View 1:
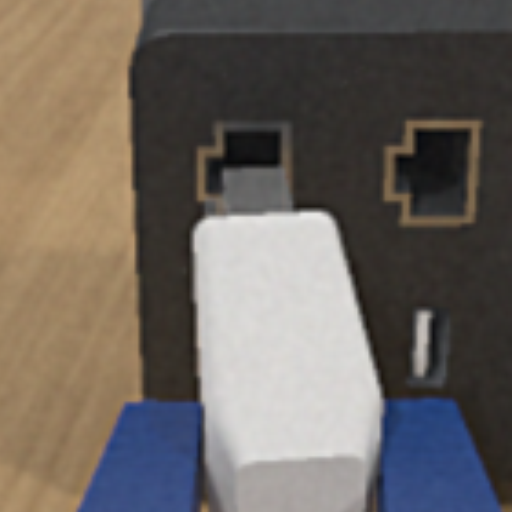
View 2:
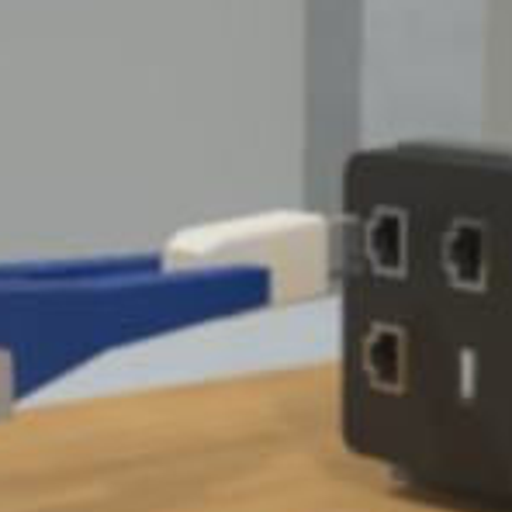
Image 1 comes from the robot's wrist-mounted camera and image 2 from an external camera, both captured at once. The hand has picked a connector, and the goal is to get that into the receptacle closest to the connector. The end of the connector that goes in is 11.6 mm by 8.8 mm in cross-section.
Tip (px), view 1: [254, 213]
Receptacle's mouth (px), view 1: [252, 175]
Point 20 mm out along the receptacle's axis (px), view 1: [248, 257]
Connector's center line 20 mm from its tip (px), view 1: [269, 310]
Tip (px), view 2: [350, 243]
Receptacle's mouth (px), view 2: [389, 241]
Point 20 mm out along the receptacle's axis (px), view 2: [320, 252]
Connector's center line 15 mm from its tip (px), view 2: [302, 254]
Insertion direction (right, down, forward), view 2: [0.80, -0.16, 0.58]
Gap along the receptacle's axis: 11.8 mm
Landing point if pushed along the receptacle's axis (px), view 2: [391, 237]
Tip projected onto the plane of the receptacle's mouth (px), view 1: [256, 167]
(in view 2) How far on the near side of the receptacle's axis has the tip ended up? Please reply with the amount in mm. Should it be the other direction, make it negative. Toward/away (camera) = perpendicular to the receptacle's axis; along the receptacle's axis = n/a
0.7
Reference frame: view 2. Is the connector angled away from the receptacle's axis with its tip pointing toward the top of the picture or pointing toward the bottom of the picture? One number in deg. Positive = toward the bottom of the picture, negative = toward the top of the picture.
-2
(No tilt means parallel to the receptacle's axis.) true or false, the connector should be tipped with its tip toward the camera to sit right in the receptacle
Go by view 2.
true
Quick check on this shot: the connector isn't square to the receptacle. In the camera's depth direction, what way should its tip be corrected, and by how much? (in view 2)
Toward the camera, 5°
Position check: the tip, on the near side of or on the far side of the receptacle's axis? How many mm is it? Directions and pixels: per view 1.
1.0 mm to the near side
